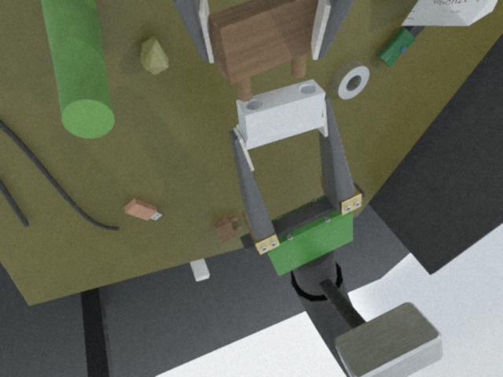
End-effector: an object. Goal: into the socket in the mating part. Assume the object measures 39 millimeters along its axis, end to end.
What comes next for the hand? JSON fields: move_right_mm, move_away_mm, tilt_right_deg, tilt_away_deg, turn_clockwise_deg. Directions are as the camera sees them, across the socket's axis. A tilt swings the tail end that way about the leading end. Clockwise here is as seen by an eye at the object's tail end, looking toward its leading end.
{"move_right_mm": 4.2, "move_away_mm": 1.9, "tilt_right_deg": 3, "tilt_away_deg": 1, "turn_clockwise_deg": 8}
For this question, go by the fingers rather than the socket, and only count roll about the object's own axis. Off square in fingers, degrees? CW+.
-28°
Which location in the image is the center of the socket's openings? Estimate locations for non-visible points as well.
(280, 96)
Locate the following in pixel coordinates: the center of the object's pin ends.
(272, 86)
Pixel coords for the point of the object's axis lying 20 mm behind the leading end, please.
(270, 48)
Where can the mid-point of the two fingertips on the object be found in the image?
(262, 51)
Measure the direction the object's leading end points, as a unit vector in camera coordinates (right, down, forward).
[0.11, 0.61, 0.78]
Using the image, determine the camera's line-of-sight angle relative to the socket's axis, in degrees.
55°
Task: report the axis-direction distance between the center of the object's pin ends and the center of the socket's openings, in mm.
7.6 mm
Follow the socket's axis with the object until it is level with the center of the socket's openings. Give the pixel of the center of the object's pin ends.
(272, 98)
